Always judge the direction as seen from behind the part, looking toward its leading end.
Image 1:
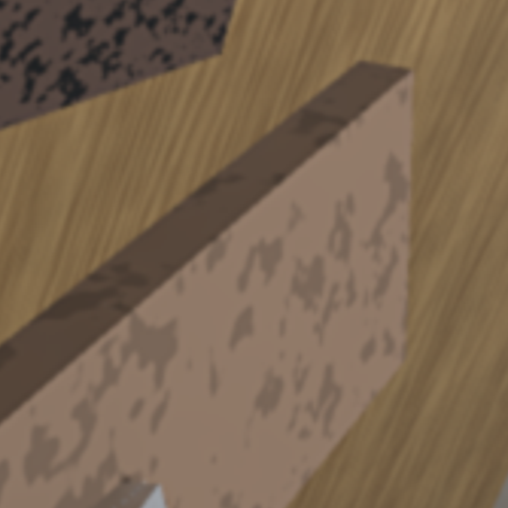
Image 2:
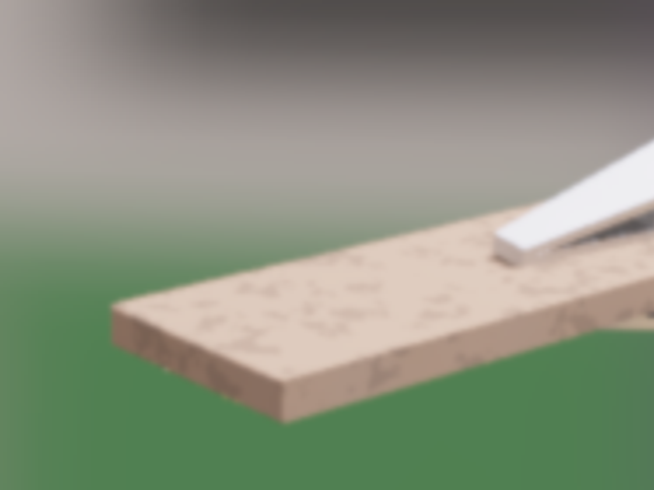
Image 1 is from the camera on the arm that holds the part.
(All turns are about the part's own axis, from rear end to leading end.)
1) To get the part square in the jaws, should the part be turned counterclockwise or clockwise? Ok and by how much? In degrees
counterclockwise, 9 degrees
